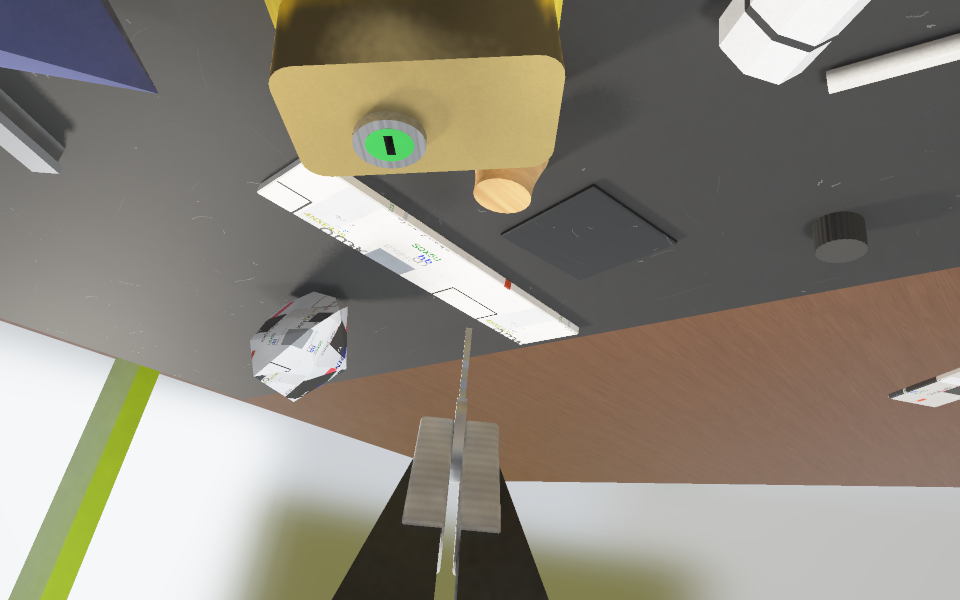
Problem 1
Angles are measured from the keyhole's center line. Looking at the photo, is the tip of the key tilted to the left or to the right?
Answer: To the right.

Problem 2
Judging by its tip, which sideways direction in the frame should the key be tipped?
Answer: Left

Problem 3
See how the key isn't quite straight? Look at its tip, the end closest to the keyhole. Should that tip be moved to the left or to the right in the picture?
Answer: Left

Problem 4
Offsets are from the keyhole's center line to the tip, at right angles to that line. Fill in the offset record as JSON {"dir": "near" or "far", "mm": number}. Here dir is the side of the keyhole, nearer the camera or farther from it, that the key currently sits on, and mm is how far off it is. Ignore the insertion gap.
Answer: {"dir": "far", "mm": 36.8}

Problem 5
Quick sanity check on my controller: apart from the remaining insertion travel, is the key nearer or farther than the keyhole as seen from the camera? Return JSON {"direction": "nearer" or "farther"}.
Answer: {"direction": "farther"}

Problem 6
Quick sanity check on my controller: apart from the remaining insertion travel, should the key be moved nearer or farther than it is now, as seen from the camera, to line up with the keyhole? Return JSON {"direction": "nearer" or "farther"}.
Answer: {"direction": "nearer"}

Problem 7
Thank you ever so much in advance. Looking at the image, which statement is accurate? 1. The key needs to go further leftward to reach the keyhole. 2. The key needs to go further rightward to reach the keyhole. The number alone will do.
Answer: 1

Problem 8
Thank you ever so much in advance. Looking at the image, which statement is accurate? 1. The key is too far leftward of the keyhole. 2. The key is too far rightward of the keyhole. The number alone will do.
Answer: 2

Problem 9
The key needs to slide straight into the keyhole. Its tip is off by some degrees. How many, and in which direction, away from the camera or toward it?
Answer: 7 degrees, toward the camera.

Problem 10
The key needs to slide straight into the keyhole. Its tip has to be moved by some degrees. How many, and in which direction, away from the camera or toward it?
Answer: 7 degrees, away from the camera.
